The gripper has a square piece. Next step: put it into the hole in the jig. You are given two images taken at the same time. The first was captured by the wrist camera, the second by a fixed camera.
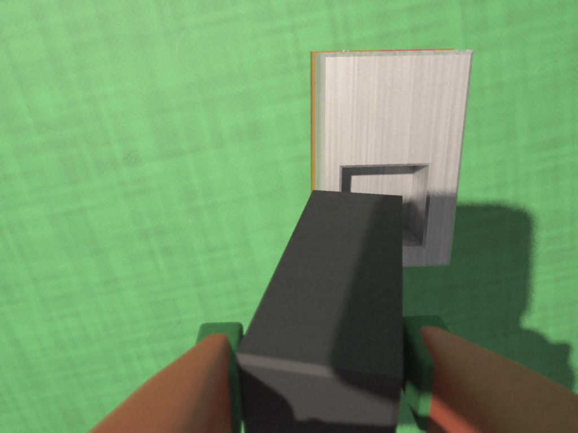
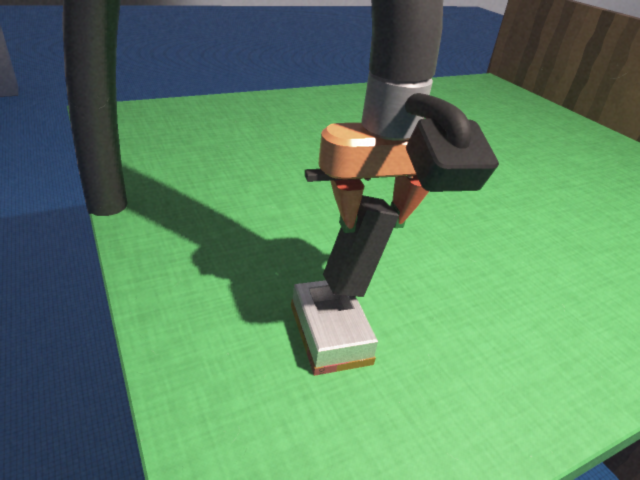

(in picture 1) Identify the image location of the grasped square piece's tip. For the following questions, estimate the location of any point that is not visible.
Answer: (355, 230)
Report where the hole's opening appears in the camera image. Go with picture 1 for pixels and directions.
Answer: (384, 208)
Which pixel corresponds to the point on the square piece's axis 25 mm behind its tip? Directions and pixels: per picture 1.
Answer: (347, 267)
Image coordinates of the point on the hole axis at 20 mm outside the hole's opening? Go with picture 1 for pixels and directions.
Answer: (399, 228)
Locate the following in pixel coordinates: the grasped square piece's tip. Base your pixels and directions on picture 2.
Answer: (342, 286)
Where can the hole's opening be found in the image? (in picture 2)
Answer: (331, 297)
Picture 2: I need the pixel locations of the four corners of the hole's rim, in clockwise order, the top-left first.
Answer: (309, 288), (342, 283), (353, 308), (318, 313)
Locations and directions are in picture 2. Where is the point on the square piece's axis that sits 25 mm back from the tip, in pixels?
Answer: (352, 262)
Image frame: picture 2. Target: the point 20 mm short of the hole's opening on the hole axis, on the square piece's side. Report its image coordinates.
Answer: (333, 280)
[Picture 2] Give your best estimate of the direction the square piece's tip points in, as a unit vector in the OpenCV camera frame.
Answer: [-0.31, 0.86, 0.41]
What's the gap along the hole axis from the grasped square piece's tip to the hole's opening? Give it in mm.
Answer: 6.6 mm
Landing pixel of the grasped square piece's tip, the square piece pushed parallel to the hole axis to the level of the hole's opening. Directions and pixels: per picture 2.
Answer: (341, 292)
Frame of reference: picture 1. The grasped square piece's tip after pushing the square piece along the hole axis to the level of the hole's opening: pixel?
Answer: (351, 223)
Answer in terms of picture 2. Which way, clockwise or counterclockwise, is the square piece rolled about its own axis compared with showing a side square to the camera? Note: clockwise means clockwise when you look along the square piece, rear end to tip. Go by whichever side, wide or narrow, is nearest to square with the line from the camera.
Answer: counterclockwise
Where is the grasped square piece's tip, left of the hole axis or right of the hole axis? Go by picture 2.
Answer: right
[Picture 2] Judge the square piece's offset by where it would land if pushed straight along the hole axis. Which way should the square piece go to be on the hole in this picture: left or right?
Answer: left
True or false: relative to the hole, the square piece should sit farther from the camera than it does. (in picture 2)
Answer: False
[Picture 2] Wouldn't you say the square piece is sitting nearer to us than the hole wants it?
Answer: No
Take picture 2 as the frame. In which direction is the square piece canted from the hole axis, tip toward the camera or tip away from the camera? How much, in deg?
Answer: 12° toward
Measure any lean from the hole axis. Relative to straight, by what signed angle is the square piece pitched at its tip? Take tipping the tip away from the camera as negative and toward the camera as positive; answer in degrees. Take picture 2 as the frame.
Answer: +12°
